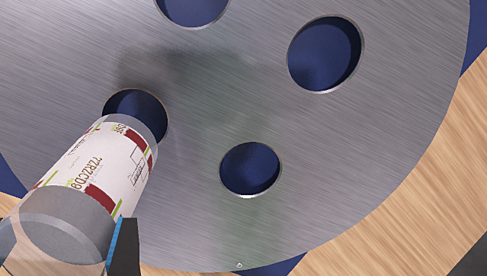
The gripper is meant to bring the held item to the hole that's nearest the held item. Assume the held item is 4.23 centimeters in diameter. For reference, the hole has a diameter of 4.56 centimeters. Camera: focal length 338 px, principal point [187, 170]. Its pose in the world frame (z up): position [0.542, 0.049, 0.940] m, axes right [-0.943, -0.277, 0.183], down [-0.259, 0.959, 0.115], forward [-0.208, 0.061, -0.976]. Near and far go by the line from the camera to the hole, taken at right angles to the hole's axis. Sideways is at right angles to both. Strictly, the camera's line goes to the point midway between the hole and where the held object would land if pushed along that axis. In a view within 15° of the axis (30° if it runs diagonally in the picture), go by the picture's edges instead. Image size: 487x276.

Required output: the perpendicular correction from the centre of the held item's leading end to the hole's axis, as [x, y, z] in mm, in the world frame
[-1.3, -0.5, 0.3]

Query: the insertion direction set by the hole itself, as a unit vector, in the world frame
[-0.05, -0.43, -0.90]

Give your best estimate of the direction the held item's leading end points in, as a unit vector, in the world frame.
[-0.18, -0.48, -0.86]

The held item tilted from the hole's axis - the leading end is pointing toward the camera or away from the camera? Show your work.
Leading end at [123, 145]
50 mm back along its center line: [91, 194]
If it were straight, that would be at [106, 192]
The difference has a component of 6.7 px away from the camera
At about 1.74 px/mm, that's 6.7 / 1.74 = 3.9 mm
Its rear end leans asin(3.9 / 50) = 4° that way, so its leading end points toward the camera
=> Toward

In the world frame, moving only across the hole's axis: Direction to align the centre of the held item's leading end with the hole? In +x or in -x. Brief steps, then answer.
Move right ≈ 1.3 mm, along [-1.00, 0.08, 0.02]
Move away from the camera ≈ -0.7 mm, along [0.06, 0.90, -0.43]
x: 1.3 × -1.0 + -0.7 × 0.06 = -1.3 mm
=> -x

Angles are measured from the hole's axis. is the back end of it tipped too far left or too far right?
left
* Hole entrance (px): [134, 122]
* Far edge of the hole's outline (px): [124, 149]
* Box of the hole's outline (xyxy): [101, 89, 167, 151]
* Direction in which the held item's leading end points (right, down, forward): [0.14, -0.51, 0.85]
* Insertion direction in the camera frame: [0.00, -0.50, 0.87]
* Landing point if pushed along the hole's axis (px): [132, 122]
